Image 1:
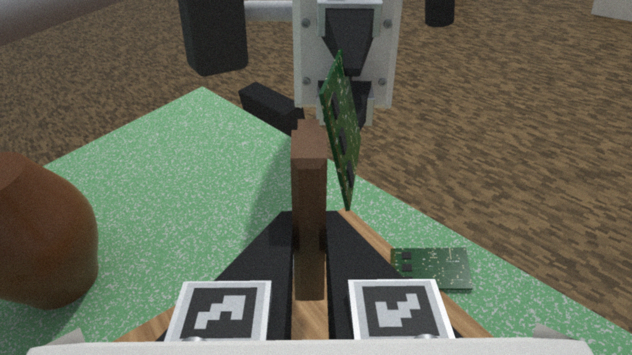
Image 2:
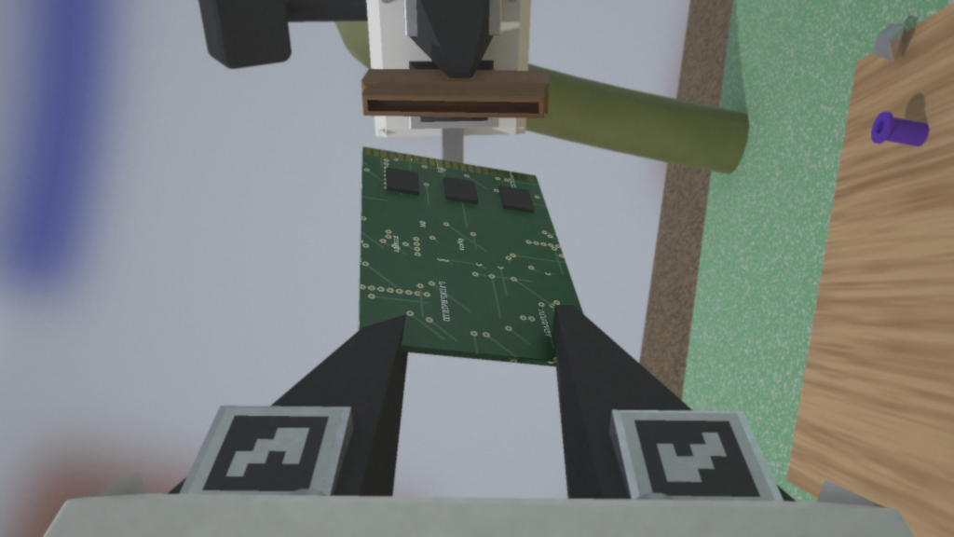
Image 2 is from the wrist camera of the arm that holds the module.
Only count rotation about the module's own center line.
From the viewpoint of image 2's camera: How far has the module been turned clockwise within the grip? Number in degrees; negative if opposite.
+14
